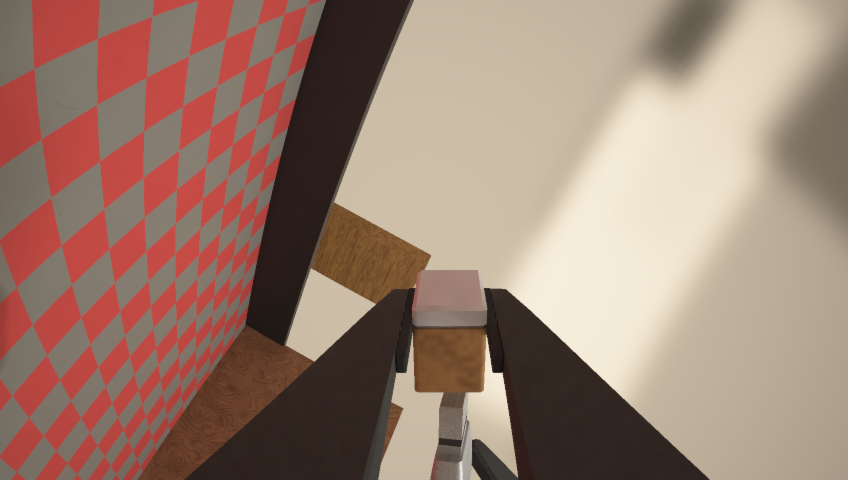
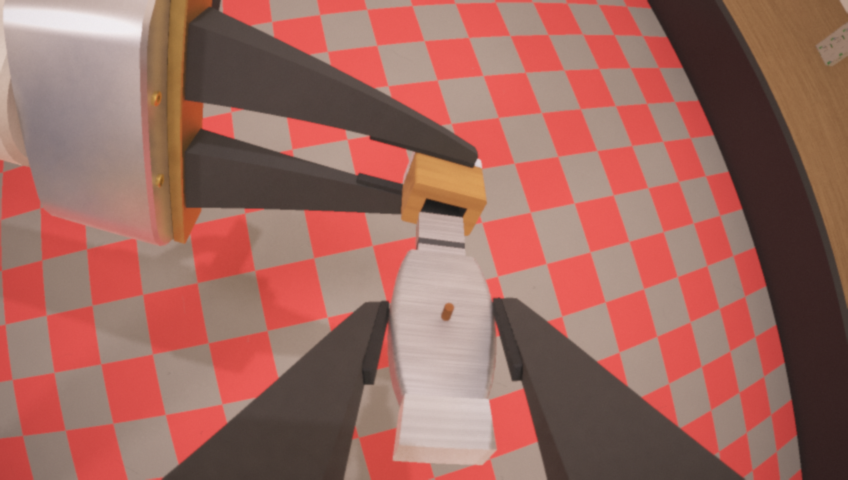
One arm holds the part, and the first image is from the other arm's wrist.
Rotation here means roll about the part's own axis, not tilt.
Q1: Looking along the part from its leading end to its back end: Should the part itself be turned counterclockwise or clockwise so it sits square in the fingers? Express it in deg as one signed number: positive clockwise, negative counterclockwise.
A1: +12
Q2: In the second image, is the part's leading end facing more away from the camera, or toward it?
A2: Away
